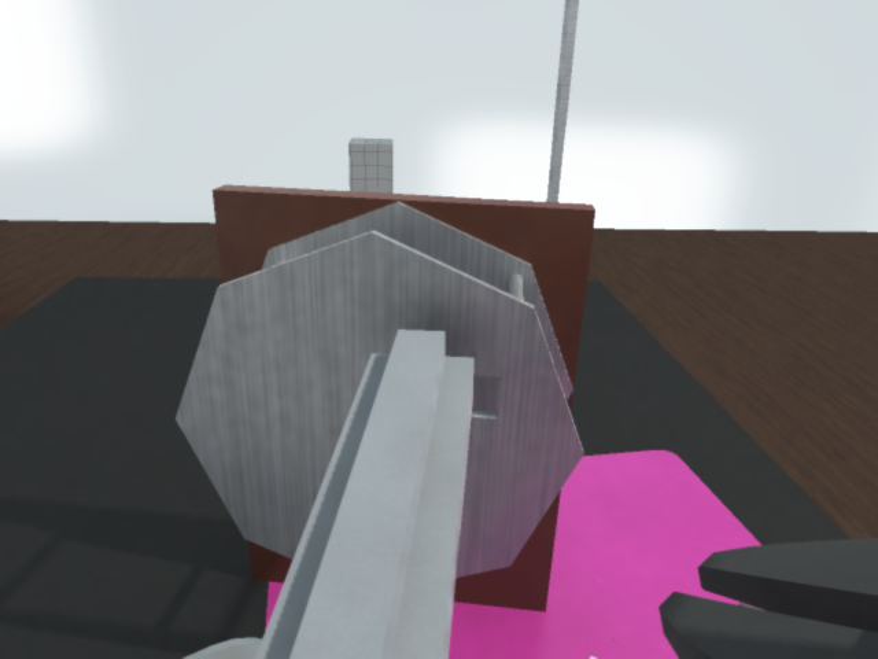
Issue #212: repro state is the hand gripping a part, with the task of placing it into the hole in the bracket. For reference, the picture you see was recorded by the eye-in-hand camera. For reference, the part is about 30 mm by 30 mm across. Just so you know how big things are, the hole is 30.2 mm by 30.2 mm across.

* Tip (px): (422, 375)
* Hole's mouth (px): (450, 394)
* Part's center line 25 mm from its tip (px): (411, 426)
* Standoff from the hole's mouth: 15 mm
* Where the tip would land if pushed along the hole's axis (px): (429, 353)
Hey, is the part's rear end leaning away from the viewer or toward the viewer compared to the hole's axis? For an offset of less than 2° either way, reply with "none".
Away
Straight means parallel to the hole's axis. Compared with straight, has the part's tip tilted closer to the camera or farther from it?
Closer to the camera.
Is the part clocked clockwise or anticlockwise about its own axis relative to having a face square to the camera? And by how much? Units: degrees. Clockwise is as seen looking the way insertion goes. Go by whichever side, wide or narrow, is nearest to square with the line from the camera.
12.4° anticlockwise
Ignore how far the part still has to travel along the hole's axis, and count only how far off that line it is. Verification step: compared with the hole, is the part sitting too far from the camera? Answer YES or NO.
NO
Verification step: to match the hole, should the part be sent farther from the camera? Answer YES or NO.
YES
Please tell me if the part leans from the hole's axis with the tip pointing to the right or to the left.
Left
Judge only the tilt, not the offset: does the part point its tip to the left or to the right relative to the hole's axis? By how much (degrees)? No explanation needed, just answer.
1.8° left
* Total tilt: 6.1°
